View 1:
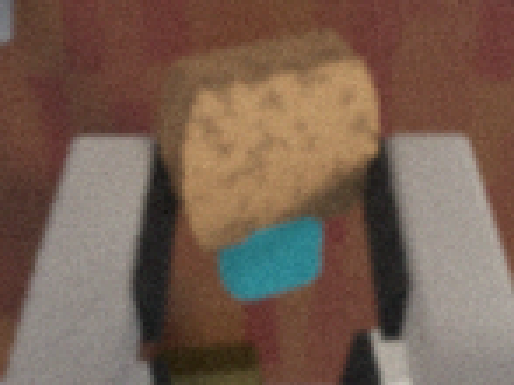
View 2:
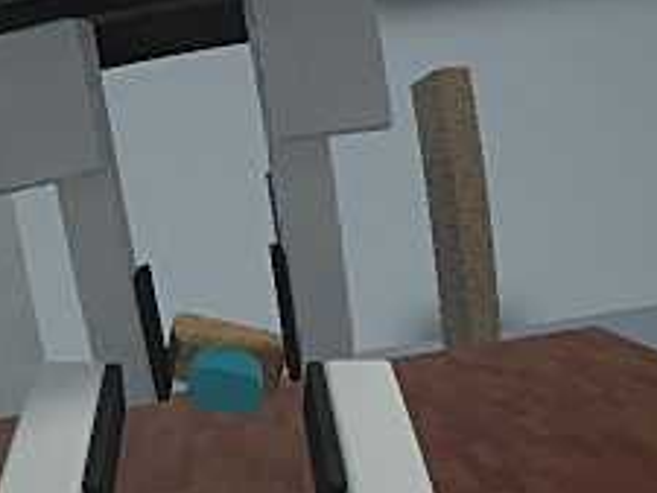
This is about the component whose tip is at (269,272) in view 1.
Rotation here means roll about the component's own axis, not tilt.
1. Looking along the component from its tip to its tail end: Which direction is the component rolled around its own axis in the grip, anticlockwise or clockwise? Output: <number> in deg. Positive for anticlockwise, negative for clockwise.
-22
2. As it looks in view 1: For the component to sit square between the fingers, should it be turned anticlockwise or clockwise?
clockwise
